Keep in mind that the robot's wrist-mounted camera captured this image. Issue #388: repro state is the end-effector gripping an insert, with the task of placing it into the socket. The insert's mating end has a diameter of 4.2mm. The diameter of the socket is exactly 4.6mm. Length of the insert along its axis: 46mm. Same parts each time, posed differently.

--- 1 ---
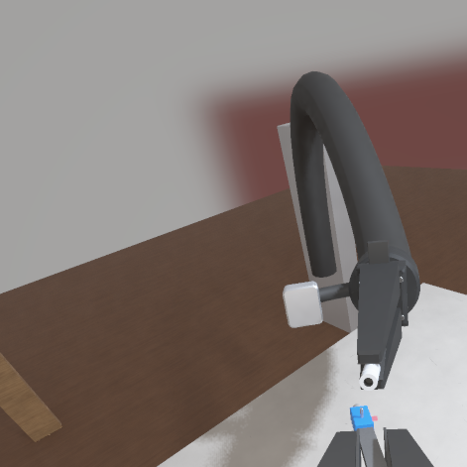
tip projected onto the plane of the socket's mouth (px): (365, 380)

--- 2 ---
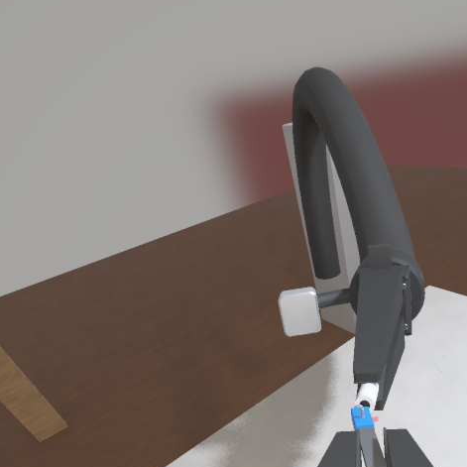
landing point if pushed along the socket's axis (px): (361, 398)

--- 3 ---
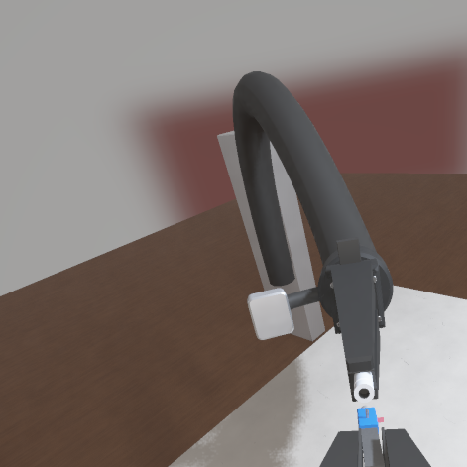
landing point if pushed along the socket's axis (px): (365, 400)

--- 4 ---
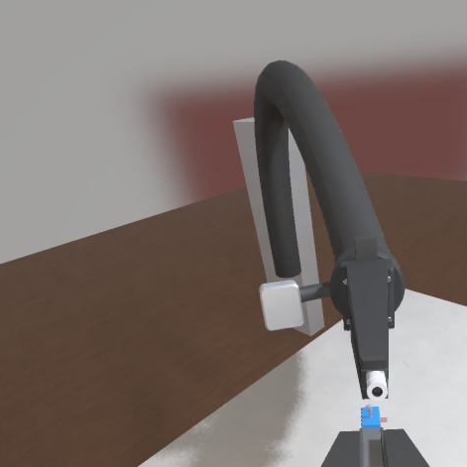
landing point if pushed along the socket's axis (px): (369, 398)

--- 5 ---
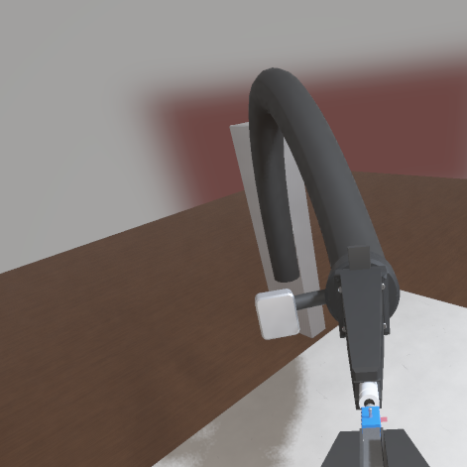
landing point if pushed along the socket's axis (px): (369, 398)

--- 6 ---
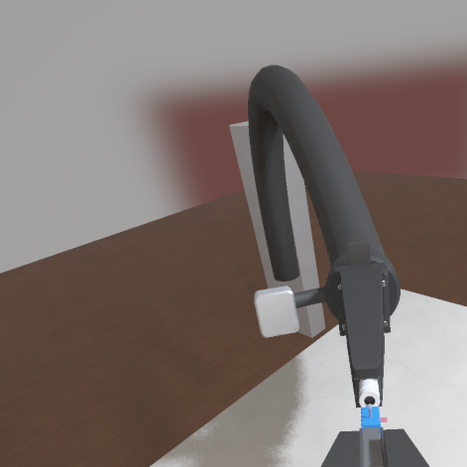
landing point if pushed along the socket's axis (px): (369, 401)

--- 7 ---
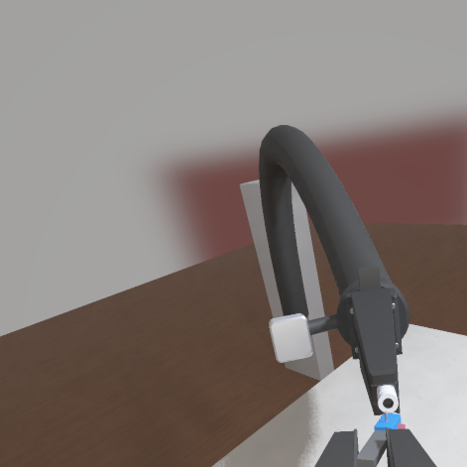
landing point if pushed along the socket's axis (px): (392, 407)
